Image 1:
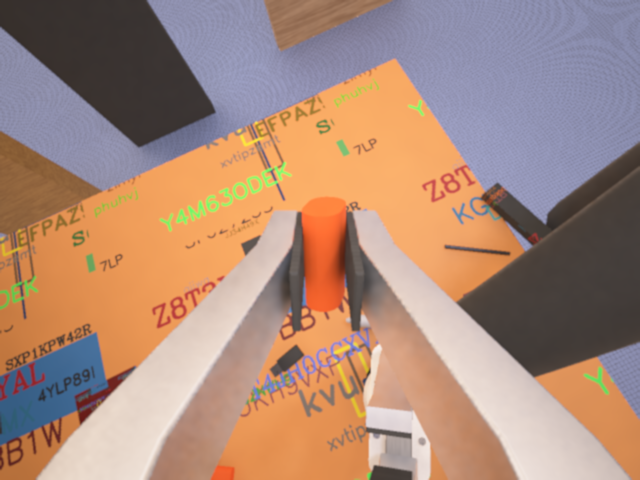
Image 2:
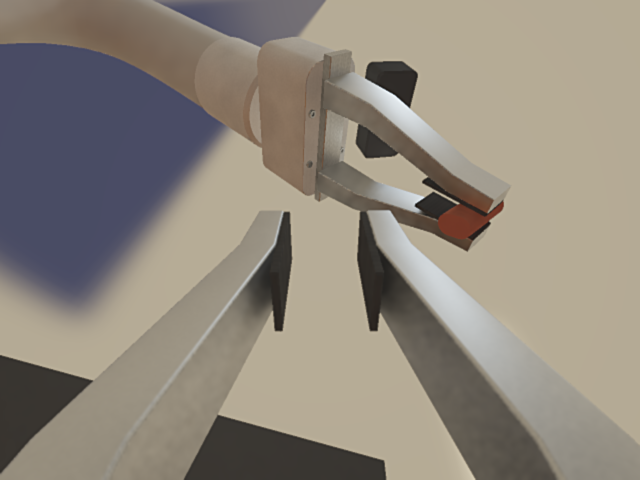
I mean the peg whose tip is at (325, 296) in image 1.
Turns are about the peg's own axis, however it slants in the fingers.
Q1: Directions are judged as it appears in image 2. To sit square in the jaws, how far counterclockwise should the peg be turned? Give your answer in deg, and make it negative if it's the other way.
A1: -18
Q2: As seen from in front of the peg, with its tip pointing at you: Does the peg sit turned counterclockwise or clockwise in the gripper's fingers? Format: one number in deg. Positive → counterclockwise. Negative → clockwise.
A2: 18
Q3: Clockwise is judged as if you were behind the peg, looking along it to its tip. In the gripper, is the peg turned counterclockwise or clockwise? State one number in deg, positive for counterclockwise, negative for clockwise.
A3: -18
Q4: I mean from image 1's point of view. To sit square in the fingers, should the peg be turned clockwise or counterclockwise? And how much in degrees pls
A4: counterclockwise, 18°
